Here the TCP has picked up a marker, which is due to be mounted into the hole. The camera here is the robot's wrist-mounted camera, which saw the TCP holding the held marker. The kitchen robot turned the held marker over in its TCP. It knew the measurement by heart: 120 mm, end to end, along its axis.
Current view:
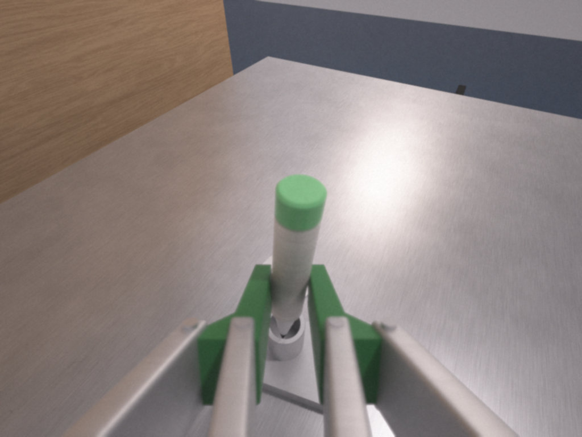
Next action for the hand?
Tilt the marker's back end 4° left, pivoting on its bottom. Shift the marker 2 mm right and 11 mm to the far side. Then guide it straight in.
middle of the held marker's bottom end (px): (282, 337)
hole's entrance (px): (285, 323)
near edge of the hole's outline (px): (285, 339)
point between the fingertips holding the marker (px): (289, 286)
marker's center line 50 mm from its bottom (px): (287, 297)
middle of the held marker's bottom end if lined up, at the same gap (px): (285, 320)
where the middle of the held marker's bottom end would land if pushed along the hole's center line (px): (282, 339)
